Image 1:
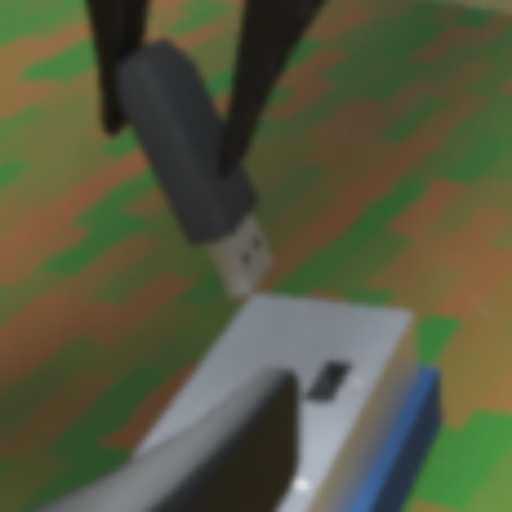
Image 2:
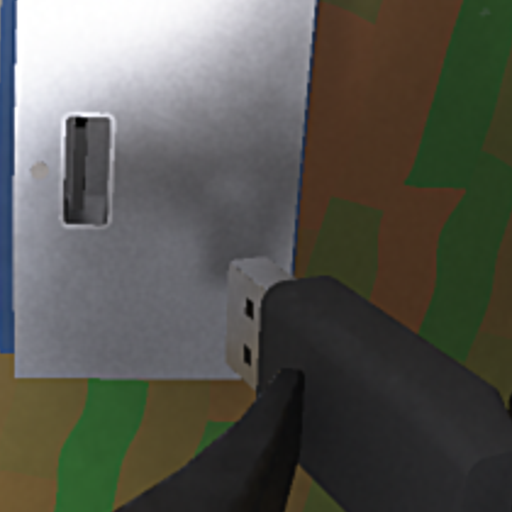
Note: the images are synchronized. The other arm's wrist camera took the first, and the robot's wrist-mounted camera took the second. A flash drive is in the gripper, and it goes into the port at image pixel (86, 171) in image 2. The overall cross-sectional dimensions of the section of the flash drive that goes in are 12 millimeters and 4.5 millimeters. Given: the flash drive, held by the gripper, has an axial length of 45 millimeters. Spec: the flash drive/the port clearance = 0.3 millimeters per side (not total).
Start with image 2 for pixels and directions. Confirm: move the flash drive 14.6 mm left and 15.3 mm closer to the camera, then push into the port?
No. Swing the flash drive's back end 18 deg left and 4 deg closer to the camera, pivoting on its tip. Then make that move, and guide it straight in.

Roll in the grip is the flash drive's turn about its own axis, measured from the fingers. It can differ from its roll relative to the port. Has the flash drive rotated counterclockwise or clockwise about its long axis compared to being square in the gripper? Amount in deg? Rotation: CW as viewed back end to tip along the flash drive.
clockwise, 1 deg
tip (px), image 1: (253, 279)
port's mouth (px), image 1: (328, 381)
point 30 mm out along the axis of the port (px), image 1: (311, 235)
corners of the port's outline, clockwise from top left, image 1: (326, 360), (353, 363), (330, 404), (302, 400)
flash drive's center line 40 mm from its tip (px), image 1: (156, 79)
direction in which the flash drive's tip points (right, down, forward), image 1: [0.29, 0.82, 0.49]
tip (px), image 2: (244, 310)
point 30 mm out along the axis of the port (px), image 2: (83, 255)
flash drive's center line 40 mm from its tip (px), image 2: (455, 484)
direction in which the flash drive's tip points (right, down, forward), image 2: [-0.51, -0.38, 0.77]
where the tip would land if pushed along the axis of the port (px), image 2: (232, 272)
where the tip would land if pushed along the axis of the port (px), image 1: (261, 335)

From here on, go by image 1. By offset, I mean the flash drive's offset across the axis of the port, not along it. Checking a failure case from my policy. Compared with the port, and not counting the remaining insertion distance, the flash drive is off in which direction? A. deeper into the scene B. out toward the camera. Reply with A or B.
A
